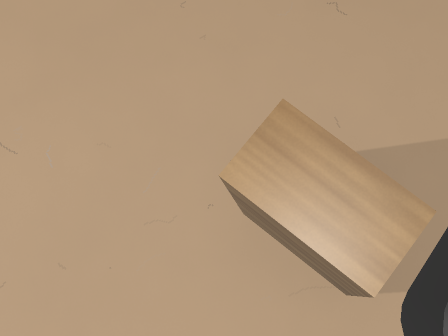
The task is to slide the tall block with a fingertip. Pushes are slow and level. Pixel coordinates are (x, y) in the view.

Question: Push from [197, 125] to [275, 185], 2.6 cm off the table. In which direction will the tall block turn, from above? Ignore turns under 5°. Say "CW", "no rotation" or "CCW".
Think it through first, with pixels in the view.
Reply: In the view, it goes mostly right.
The center of mass is at [319, 213]. Projected to the push's height, it's at [317, 218].
The push's line passes through the center of mass.
Pushing right, through the center of mass, slides it with almost no turn.
Answer: no rotation
